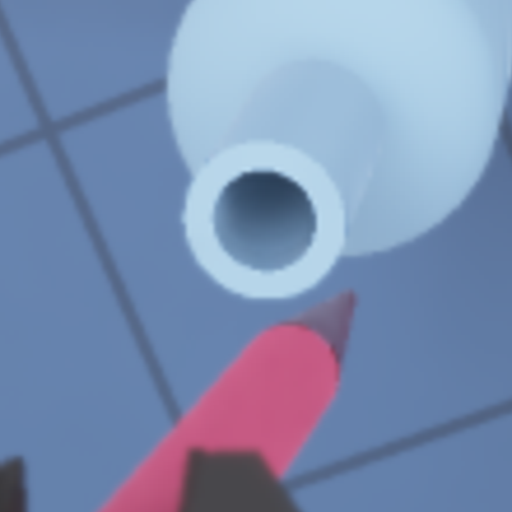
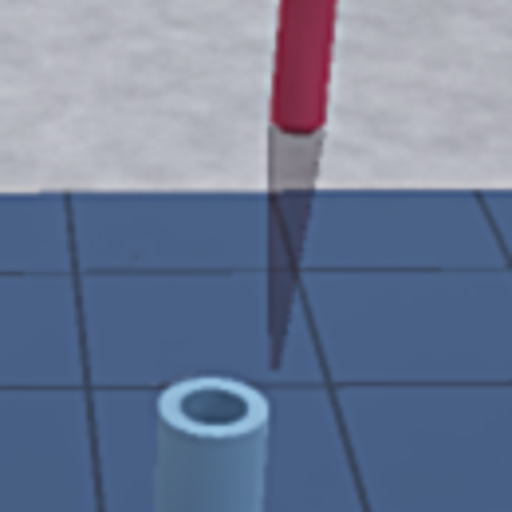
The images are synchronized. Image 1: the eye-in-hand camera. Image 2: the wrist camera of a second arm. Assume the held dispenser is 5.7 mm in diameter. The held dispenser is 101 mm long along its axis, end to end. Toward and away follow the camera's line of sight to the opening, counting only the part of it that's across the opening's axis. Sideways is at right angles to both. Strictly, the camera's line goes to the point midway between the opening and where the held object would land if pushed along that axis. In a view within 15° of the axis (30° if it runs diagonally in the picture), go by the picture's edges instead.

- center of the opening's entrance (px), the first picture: [264, 220]
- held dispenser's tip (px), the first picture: [348, 297]
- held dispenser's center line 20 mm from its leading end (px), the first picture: [307, 351]
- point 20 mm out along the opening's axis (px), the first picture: [218, 306]
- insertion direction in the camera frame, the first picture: [0.16, -0.15, 0.98]
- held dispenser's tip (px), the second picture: [274, 369]
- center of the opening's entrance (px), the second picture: [213, 406]
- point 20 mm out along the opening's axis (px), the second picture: [222, 244]
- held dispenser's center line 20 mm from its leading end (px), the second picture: [290, 188]
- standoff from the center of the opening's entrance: 8.0 mm
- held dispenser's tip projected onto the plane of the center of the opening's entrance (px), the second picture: [270, 433]
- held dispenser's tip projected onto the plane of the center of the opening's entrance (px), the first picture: [361, 263]
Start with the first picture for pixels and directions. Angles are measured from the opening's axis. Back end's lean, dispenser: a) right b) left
b
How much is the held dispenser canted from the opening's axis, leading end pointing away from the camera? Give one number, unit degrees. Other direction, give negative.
8
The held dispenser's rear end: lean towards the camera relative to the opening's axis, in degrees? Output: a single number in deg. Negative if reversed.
8
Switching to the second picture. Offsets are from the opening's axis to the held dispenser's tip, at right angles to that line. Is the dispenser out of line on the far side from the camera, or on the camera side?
On the camera side, 4.7 mm.
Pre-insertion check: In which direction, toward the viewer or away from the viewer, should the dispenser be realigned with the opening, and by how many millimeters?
Away from the viewer, 4.7 mm
